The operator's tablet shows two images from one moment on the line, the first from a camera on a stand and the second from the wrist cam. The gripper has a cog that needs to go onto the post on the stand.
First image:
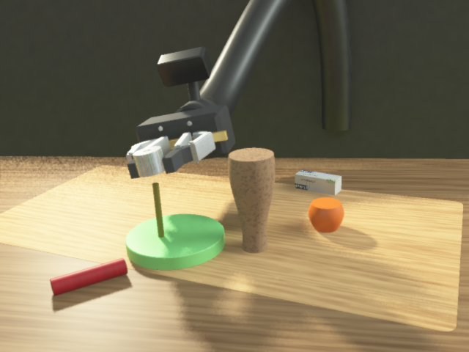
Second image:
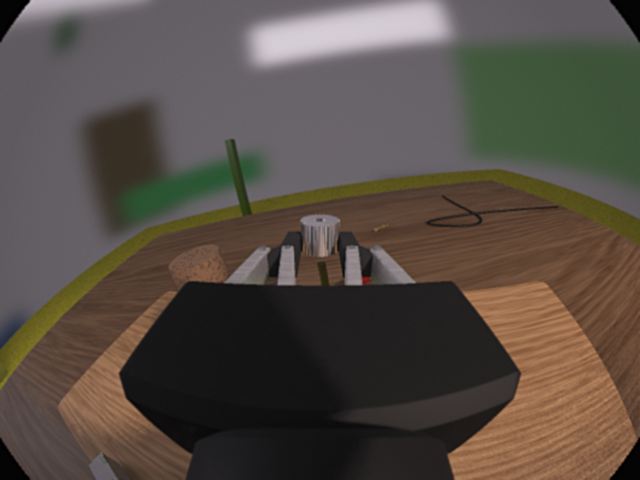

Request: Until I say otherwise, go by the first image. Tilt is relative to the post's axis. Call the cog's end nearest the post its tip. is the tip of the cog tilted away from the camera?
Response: no
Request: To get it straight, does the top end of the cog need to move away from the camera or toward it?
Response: Toward
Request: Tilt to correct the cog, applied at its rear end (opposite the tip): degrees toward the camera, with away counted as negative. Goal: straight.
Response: 3.6°
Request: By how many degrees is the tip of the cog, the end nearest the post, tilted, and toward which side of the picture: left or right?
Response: 8.9° to the right
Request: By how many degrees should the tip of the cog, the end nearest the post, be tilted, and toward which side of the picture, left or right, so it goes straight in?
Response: 8.9° to the left
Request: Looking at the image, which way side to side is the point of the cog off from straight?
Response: Right
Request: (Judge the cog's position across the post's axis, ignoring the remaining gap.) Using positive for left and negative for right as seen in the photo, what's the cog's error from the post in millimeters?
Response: +1.2 mm
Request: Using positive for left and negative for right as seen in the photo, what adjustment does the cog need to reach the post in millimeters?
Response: -1.2 mm
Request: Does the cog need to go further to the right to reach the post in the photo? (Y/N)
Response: Y
